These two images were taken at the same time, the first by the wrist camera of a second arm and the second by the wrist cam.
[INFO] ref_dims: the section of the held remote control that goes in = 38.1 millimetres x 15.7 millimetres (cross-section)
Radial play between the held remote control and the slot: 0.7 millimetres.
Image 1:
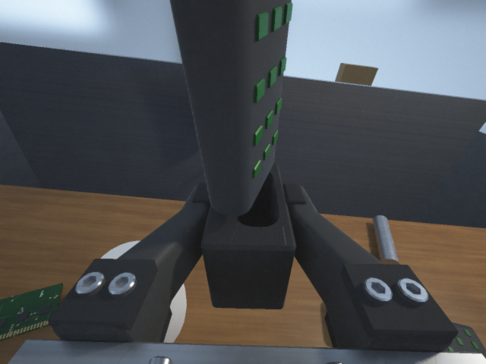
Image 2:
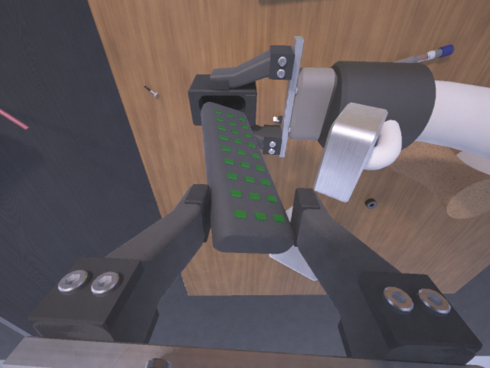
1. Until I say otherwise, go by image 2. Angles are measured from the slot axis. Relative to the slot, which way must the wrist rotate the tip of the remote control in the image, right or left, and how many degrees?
Right, 10 degrees
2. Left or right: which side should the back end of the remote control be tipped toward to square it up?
Left
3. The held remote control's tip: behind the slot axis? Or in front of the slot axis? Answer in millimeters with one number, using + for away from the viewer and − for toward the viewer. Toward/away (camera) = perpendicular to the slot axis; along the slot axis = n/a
+5
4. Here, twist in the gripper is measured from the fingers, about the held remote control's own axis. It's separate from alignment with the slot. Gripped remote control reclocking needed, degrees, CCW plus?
+22°
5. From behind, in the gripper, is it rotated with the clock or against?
with
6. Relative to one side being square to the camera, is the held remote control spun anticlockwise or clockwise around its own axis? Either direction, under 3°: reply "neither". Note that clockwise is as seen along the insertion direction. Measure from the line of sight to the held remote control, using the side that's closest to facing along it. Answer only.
clockwise
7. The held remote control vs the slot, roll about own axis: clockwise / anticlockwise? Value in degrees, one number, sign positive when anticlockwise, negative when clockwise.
-22
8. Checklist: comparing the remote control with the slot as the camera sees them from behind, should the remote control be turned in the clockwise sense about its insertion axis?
No
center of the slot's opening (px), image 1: (256, 193)
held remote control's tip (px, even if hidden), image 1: (244, 181)
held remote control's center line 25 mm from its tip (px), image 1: (244, 126)
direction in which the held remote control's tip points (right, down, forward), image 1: [0.02, 0.71, 0.70]
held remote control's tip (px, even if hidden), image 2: (224, 115)
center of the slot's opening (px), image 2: (222, 105)
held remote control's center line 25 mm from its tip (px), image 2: (227, 130)
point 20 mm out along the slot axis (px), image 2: (220, 116)
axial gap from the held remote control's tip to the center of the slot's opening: 7 mm
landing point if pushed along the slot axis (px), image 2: (224, 111)
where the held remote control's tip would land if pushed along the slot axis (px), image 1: (245, 195)
